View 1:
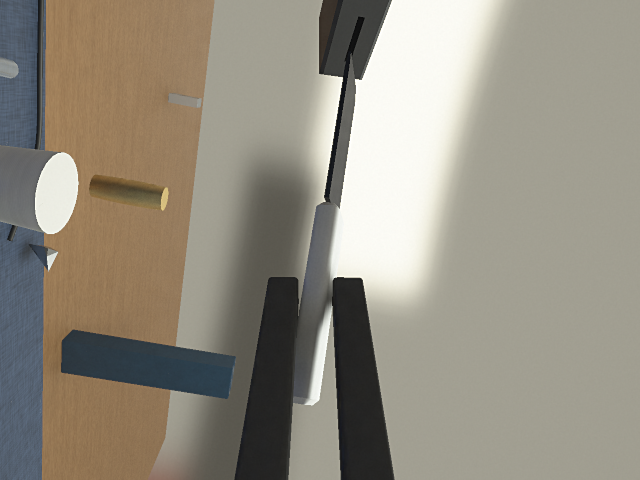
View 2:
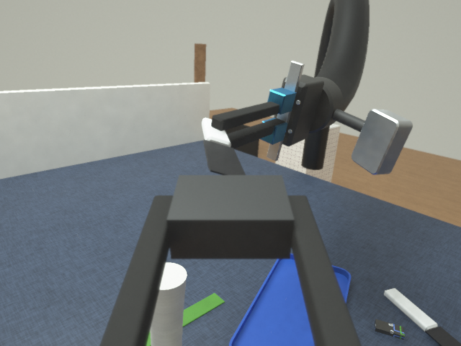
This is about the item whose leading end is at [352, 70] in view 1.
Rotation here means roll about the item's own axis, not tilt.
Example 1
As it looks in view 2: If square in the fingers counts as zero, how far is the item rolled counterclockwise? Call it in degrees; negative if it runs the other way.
-10

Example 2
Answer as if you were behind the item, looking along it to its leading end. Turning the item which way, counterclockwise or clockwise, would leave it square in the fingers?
Clockwise
